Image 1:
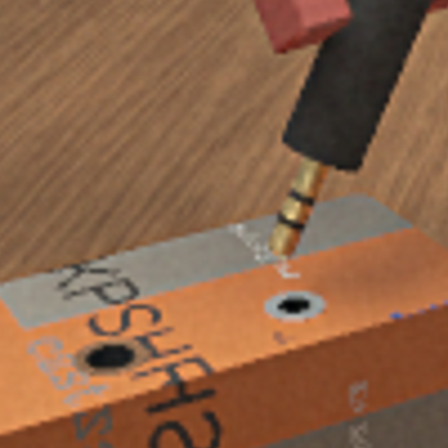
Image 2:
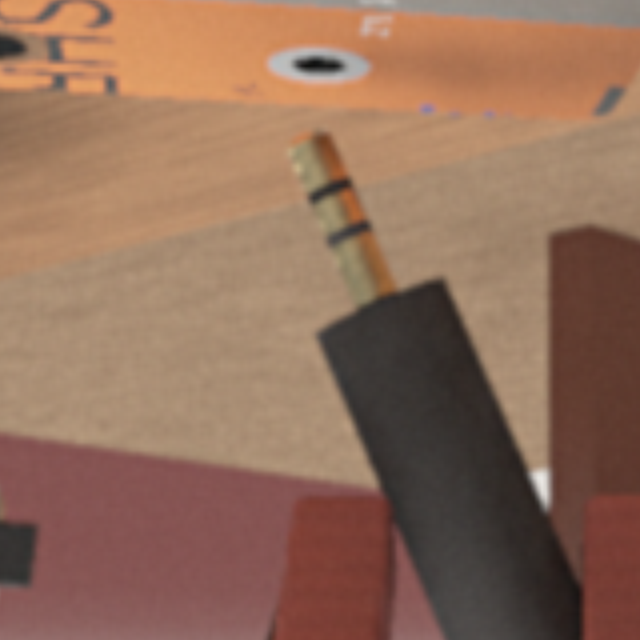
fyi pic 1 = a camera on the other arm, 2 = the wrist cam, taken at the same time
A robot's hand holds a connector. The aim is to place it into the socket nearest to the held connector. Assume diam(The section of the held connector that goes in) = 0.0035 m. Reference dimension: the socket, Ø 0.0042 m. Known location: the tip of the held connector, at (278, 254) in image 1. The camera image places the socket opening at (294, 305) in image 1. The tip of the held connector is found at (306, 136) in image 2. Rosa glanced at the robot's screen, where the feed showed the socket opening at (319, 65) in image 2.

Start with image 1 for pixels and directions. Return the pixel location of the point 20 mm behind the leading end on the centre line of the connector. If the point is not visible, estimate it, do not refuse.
(339, 109)
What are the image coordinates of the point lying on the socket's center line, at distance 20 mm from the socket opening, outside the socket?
(287, 159)
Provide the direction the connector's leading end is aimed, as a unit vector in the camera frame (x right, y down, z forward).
[-0.40, 0.88, 0.26]
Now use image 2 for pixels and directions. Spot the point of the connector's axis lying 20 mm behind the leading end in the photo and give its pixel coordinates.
(412, 381)
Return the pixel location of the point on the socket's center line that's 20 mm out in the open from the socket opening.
(307, 318)
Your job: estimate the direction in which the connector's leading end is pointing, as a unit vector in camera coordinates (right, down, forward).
[-0.41, -0.89, 0.18]
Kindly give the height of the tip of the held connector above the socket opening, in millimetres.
6.6 mm
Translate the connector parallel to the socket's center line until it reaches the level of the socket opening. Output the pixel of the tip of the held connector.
(310, 54)
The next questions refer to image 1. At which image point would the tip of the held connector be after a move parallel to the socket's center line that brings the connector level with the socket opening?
(281, 300)
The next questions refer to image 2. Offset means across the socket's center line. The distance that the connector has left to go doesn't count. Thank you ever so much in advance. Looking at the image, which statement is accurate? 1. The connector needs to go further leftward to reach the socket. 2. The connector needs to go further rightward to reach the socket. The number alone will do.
2
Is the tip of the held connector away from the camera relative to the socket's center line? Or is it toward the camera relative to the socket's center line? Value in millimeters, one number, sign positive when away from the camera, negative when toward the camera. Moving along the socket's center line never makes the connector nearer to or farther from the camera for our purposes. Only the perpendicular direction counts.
-2.3
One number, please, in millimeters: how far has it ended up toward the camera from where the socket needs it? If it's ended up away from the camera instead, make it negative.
+2.3 mm
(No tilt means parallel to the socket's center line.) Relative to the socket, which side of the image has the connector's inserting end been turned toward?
Left
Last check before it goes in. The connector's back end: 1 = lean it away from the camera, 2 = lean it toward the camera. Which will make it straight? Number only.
2
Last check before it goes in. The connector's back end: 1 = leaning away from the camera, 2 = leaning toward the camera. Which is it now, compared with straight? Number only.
1
